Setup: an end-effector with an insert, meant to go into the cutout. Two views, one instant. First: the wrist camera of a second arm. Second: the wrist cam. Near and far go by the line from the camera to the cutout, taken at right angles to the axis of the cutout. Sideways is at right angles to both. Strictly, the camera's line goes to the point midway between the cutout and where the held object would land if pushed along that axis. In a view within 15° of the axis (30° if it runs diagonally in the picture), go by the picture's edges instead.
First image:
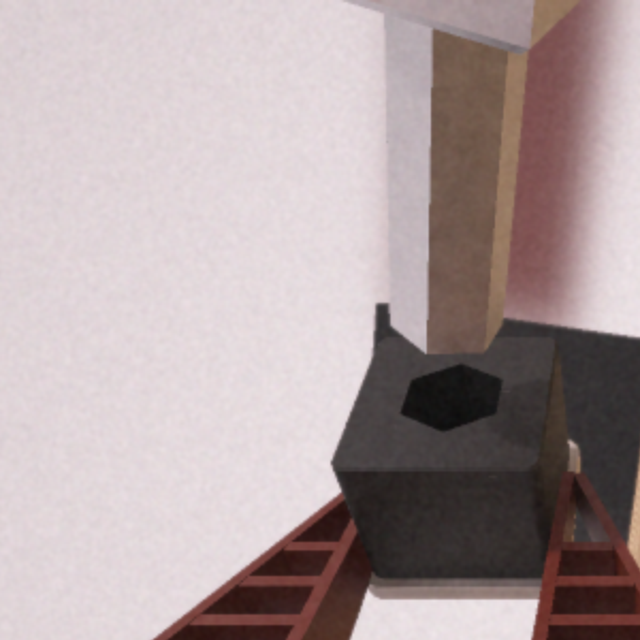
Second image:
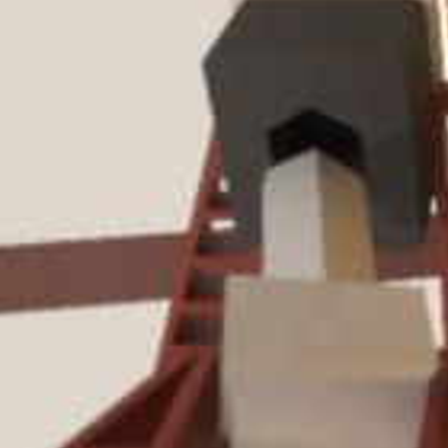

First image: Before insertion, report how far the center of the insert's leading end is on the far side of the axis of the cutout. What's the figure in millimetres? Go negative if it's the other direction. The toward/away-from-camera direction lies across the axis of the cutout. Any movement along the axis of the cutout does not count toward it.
-1
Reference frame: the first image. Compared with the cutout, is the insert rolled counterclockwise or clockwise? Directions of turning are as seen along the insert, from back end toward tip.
Clockwise
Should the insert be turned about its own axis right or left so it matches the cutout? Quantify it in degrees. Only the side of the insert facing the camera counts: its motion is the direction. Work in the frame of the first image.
Right, 11 deg
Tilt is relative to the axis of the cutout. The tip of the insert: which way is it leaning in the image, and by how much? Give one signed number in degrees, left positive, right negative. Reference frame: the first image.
12°
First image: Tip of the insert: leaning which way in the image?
Left
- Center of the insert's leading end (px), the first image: (447, 324)
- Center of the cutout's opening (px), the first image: (452, 396)
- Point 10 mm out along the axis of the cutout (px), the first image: (438, 333)
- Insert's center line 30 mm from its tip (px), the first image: (457, 67)
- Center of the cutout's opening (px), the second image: (317, 157)
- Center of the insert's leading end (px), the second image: (313, 200)
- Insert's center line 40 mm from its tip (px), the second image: (323, 378)
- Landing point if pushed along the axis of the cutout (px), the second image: (329, 159)
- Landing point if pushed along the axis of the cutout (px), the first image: (463, 397)
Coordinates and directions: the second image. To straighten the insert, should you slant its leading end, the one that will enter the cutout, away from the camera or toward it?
toward
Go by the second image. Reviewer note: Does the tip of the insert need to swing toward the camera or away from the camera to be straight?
The tip needs to swing 6° toward the camera.
